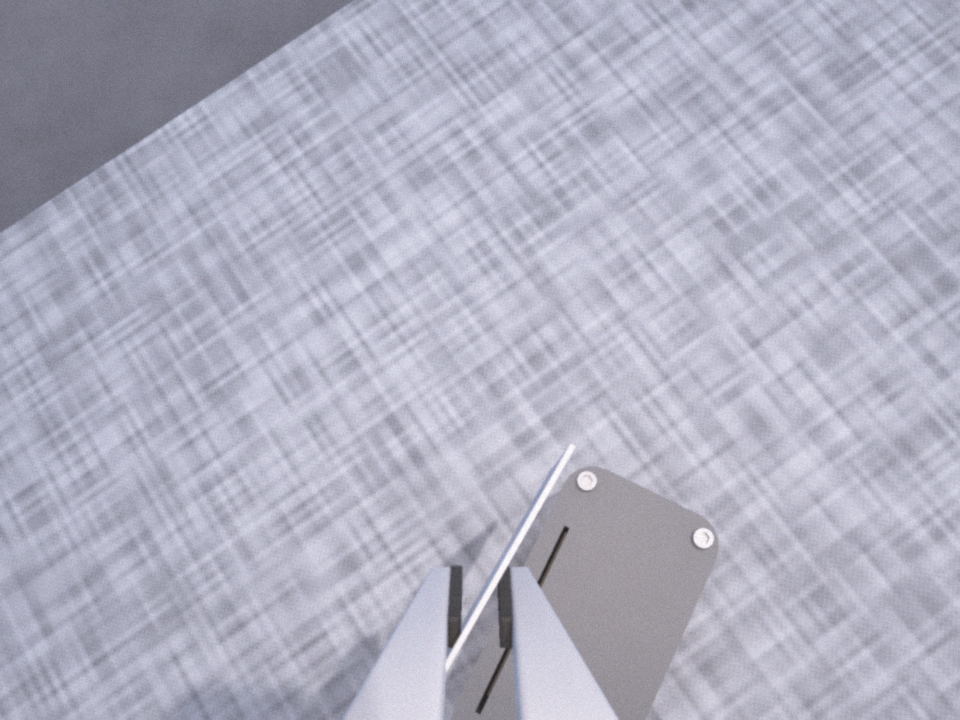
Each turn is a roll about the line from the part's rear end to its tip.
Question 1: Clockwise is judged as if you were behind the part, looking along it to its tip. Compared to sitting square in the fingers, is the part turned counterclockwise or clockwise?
Clockwise
